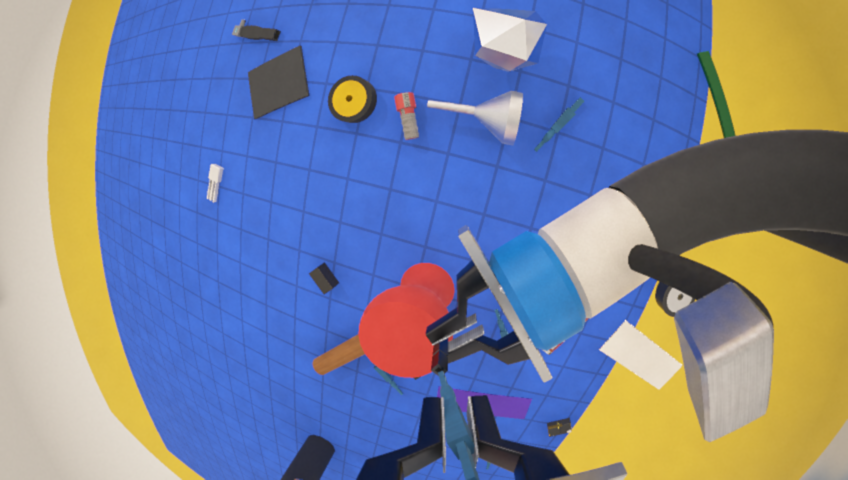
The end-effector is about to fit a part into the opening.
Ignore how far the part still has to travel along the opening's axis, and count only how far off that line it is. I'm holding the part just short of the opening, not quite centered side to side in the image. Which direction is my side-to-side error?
Rightward.
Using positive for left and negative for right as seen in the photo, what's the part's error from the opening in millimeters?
-1.3 mm
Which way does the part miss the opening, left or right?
right
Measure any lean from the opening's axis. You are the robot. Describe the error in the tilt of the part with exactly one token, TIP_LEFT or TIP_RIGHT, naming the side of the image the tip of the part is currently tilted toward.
TIP_LEFT
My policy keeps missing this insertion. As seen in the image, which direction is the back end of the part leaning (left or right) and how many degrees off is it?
Right, 9 degrees
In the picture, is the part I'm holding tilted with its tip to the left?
Yes
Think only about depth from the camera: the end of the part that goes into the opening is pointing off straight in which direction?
Away from the camera
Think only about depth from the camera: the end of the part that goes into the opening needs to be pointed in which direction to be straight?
Toward the camera
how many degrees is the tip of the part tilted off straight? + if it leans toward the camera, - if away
-5°
